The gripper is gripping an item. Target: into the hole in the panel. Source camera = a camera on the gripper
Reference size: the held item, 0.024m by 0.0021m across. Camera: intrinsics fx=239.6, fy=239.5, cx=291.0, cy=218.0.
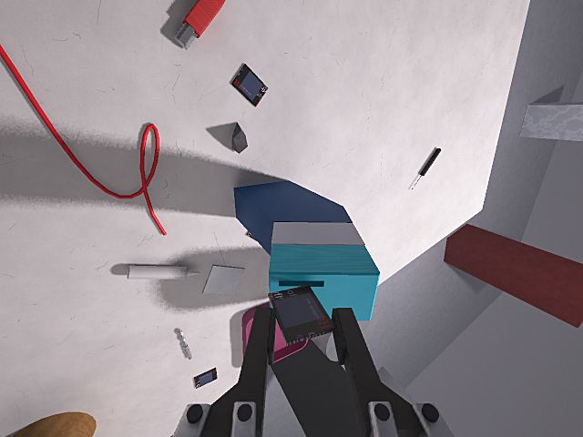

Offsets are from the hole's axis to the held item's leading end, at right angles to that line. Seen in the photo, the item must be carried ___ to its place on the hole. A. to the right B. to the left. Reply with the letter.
A
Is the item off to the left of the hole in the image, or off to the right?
It's off to the left.
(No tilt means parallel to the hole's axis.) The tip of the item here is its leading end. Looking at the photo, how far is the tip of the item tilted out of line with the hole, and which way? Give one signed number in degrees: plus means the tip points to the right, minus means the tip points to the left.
-19°
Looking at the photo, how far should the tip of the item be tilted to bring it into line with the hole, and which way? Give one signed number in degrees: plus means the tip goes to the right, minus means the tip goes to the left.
19°
